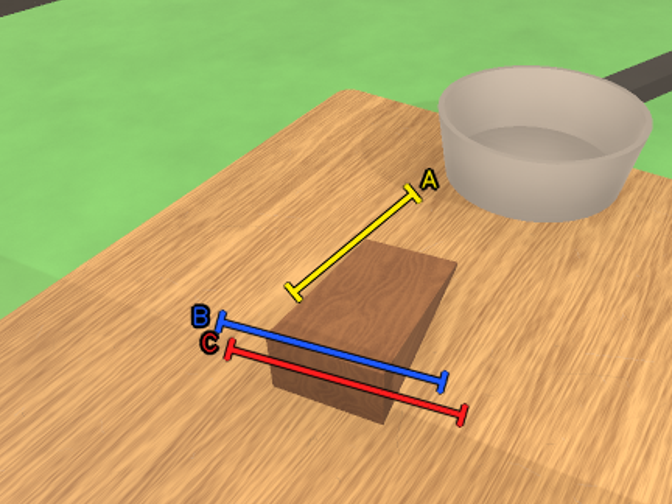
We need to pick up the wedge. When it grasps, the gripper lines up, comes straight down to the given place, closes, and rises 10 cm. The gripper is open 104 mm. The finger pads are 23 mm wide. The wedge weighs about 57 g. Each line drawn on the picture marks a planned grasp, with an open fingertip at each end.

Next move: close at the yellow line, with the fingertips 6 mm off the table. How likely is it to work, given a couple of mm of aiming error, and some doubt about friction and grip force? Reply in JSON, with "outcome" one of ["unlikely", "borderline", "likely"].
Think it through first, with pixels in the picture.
Open fingertips: (293, 292) and (412, 193)
Way in: clear.
The fingers overlap it by 8 mm from their tips.
They only catch its edge, so the first finger pushes it aside.
Answer: {"outcome": "unlikely"}
